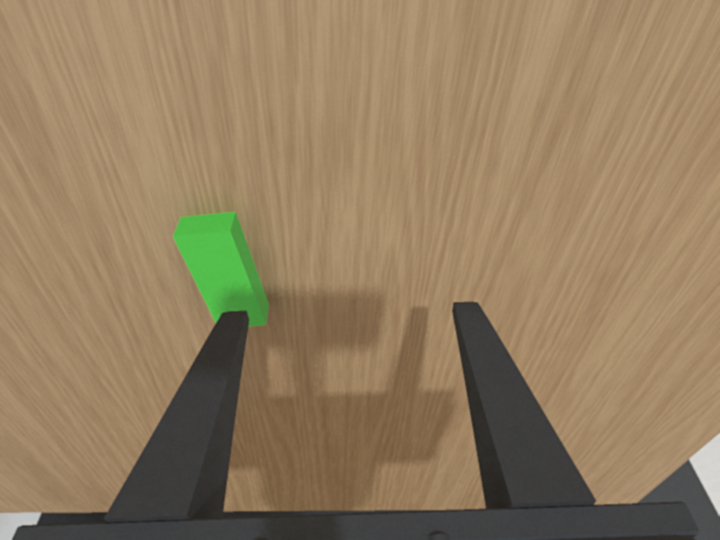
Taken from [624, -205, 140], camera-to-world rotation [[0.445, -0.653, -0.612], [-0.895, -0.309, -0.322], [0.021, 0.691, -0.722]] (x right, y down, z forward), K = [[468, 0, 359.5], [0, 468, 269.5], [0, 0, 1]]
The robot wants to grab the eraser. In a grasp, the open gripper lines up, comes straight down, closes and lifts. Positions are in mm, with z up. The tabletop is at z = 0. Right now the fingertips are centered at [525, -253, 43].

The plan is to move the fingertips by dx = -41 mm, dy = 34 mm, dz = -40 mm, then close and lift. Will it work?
Yes

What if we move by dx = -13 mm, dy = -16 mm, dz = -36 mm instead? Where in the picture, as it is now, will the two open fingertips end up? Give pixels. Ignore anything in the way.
[290, 276] and [451, 269]

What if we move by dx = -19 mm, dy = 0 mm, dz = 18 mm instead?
[221, 394] and [427, 386]

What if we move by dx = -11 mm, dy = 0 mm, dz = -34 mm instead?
[252, 263] and [421, 256]
